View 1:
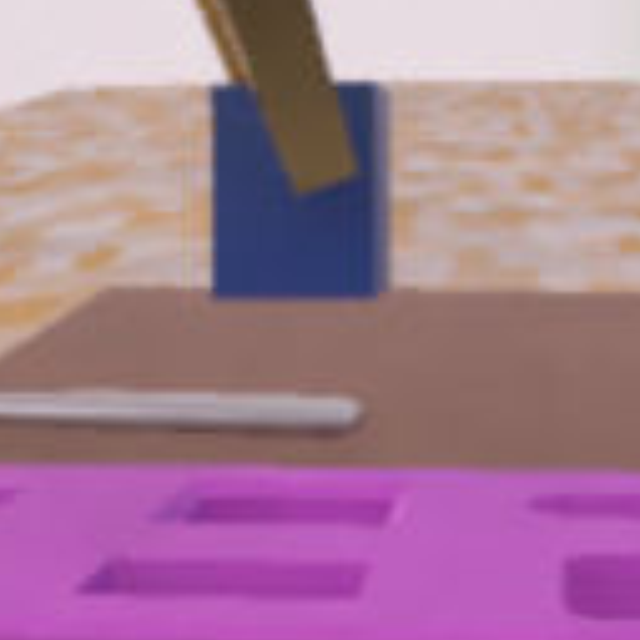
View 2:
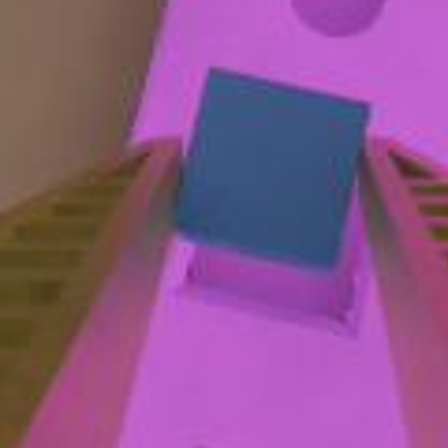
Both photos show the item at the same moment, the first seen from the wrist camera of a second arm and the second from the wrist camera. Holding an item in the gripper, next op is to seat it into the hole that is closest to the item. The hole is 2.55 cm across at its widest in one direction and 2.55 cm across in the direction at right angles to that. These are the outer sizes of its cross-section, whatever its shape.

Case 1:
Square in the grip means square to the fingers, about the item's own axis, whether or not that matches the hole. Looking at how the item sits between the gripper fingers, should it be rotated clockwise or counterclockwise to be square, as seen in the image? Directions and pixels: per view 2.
Counterclockwise

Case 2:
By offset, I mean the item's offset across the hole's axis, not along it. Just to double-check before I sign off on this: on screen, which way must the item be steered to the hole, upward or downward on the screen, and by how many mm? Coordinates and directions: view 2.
Downward, 2.6 mm

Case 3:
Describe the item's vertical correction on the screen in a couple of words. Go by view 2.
Move it down

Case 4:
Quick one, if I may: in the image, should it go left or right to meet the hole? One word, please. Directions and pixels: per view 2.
right

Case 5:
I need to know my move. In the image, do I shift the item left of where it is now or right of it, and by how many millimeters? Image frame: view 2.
Right of it, 1.0 mm

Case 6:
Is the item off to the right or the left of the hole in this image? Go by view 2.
The left
